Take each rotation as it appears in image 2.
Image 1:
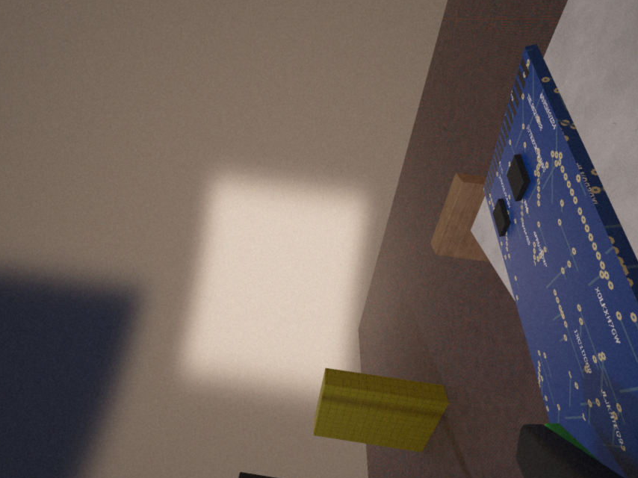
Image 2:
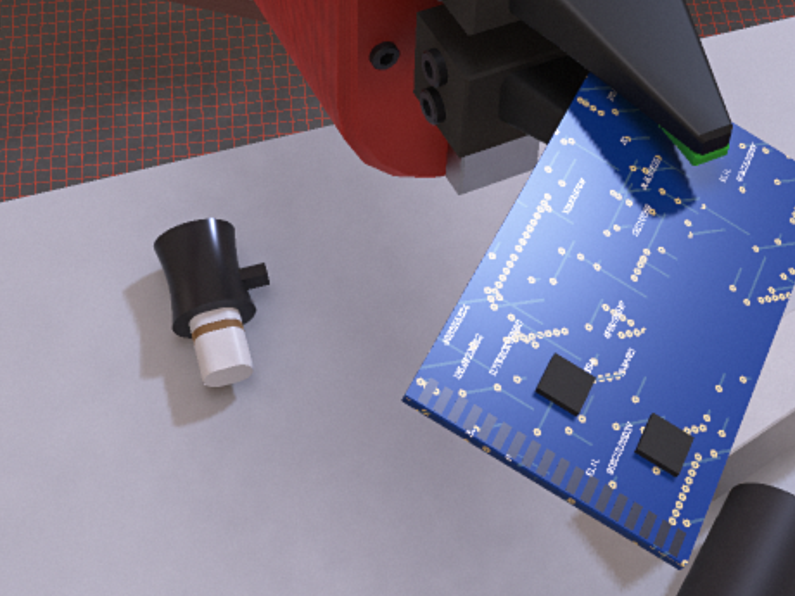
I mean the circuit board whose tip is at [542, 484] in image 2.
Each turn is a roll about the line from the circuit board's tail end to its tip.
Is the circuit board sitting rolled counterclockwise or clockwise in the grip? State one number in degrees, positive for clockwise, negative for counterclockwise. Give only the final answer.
18

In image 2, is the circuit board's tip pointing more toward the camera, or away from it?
toward

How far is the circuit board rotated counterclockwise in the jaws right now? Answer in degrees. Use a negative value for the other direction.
-18
